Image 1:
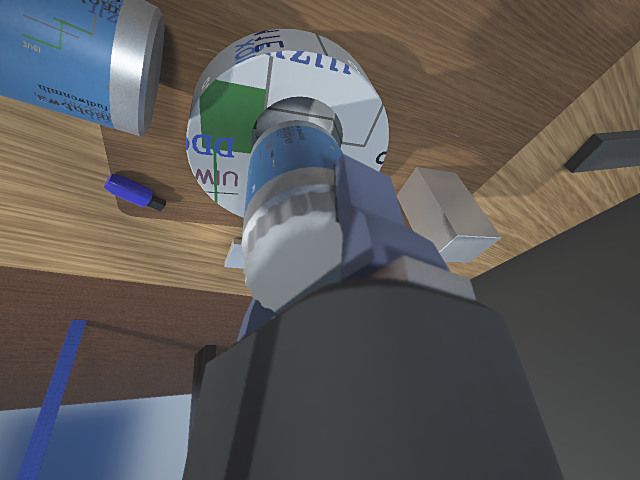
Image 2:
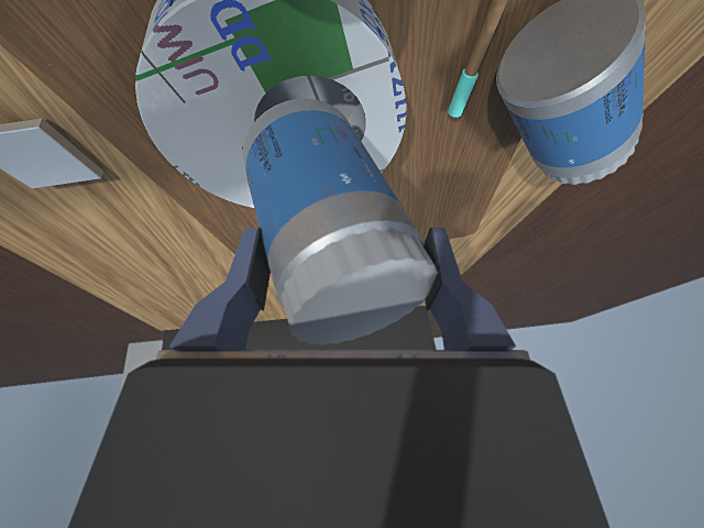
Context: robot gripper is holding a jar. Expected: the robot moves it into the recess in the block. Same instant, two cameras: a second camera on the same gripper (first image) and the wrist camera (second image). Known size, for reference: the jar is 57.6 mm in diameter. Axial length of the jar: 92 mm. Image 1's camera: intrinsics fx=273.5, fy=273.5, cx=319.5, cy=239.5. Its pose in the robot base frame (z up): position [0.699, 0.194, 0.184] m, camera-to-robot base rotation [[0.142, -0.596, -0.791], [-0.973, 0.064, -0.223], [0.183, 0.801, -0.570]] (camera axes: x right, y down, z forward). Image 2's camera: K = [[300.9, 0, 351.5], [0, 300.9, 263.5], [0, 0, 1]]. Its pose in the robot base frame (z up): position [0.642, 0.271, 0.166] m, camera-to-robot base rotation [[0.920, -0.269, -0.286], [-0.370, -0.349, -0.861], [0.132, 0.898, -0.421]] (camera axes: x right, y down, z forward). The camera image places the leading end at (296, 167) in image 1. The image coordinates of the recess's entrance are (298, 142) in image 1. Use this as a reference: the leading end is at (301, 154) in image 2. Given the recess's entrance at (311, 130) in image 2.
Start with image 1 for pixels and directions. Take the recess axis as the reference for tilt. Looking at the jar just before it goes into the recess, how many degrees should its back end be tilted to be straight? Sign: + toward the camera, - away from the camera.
-15°
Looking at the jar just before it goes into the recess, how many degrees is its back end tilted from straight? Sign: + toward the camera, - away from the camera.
+15°
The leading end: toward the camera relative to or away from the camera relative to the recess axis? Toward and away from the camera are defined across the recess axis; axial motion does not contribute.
away
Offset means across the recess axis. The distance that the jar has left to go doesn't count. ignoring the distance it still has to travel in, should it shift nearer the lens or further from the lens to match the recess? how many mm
nearer the lens, 5.2 mm
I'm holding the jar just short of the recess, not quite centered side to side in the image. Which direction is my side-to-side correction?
Rightward.
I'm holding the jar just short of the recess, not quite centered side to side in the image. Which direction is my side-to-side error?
Leftward.
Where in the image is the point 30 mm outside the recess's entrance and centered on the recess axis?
(305, 173)
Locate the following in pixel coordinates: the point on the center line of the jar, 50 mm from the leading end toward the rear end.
(306, 211)
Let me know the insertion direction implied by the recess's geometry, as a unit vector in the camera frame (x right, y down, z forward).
[-0.18, -0.80, 0.57]
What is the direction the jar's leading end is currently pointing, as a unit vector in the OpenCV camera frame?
[-0.16, -0.62, 0.76]
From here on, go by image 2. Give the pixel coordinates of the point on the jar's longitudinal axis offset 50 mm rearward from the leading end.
(330, 223)
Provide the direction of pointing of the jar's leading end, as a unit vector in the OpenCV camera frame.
[-0.34, -0.78, 0.53]
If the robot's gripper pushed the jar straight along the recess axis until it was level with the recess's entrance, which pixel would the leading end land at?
(299, 130)
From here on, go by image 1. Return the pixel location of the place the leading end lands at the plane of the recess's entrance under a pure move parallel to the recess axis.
(293, 150)
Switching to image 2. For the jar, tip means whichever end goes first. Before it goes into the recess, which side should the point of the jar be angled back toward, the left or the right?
It should be angled back toward the right.
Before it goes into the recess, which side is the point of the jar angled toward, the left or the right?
It's angled toward the left.
